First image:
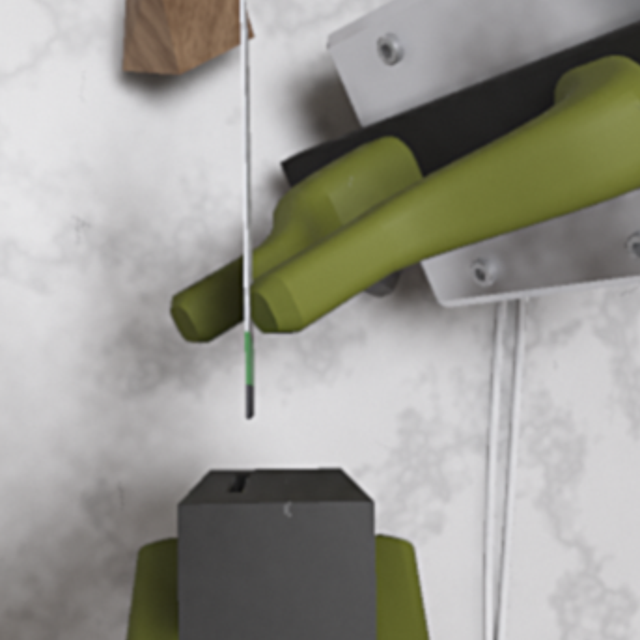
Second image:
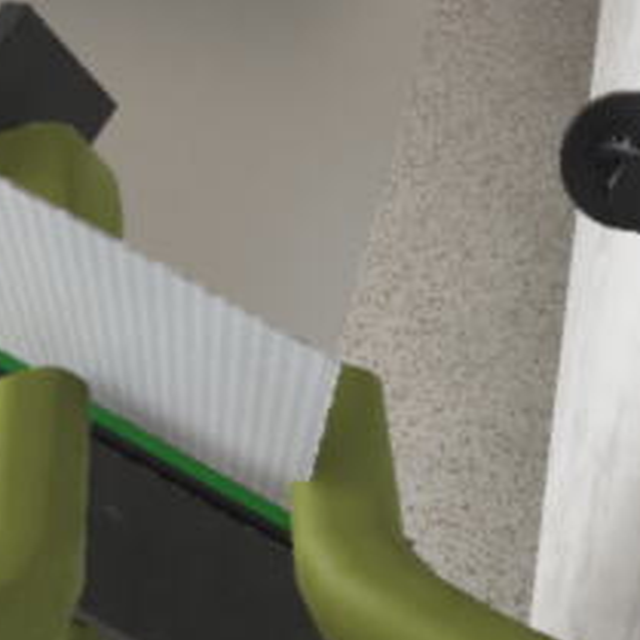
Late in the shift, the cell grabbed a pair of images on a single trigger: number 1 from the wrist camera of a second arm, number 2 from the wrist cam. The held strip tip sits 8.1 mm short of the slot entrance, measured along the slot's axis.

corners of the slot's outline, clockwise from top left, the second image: (16, 373), (300, 534), (291, 549), (7, 387)
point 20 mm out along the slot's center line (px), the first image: (237, 323)
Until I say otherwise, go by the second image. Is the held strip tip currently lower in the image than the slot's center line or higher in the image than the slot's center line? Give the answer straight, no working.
lower
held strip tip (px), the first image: (251, 417)
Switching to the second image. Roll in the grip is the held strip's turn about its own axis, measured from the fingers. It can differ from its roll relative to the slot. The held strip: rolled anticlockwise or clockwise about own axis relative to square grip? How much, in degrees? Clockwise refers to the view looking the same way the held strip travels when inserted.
31° clockwise
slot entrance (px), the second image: (150, 459)
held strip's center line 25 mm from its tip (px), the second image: (135, 373)
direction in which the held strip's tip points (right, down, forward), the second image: [0.01, 0.38, 0.92]
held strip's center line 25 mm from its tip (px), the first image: (248, 219)
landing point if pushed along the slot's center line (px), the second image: (147, 477)
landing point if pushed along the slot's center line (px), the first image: (251, 481)
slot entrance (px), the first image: (239, 481)
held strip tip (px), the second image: (145, 456)
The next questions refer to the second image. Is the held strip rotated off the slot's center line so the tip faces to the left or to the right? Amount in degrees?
0°
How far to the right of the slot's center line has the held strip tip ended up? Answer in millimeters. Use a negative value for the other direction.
-0.3
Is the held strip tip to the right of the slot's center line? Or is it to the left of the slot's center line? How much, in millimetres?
0.3 mm left
